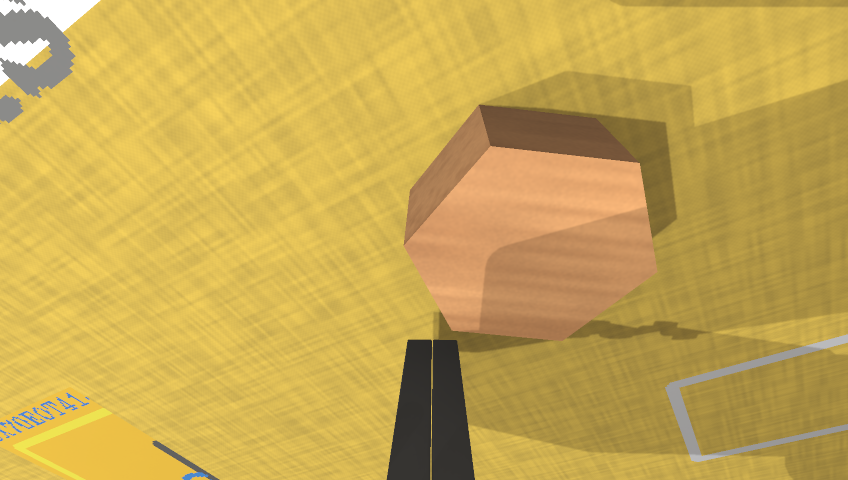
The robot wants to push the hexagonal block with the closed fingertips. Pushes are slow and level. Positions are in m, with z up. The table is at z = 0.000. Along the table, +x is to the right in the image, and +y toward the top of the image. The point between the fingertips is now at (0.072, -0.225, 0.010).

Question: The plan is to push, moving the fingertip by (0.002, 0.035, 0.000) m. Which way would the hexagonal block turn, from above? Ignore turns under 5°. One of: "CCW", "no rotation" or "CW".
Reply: CW

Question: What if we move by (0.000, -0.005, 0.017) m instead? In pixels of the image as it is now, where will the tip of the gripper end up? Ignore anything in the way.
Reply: (431, 446)

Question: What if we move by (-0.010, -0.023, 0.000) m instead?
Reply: (393, 421)

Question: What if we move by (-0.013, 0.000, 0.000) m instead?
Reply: (376, 364)
